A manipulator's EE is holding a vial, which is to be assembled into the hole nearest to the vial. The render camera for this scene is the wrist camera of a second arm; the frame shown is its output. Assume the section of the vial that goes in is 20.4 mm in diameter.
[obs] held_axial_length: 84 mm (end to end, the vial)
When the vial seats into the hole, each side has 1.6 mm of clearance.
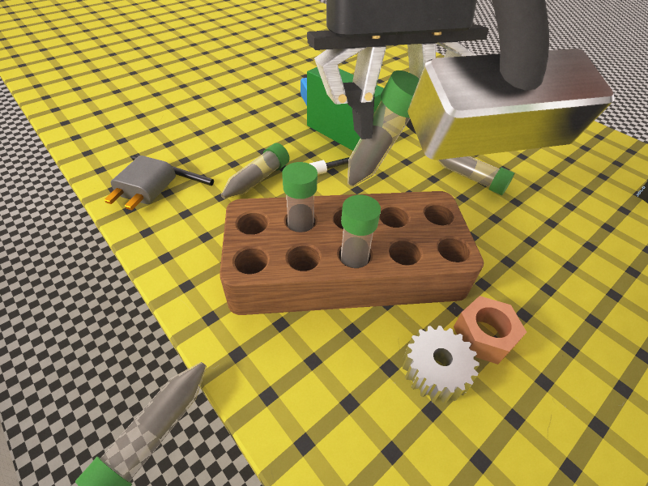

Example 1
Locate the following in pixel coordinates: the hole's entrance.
(348, 217)
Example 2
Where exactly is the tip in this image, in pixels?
(351, 184)
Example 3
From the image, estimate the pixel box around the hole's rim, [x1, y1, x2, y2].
[333, 207, 362, 228]
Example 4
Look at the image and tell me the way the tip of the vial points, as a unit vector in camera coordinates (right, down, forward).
[-0.35, 0.56, 0.75]
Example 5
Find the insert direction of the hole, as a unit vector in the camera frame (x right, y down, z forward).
[-0.03, 0.66, 0.75]
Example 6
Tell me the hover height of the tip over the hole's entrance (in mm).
35 mm
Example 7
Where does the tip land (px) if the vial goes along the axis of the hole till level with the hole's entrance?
(347, 218)
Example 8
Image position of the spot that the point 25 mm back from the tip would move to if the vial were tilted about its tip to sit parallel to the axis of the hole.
(354, 155)
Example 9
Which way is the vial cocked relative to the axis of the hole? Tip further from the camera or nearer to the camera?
Further
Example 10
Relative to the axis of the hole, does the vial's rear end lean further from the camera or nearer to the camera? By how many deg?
Nearer, 3°
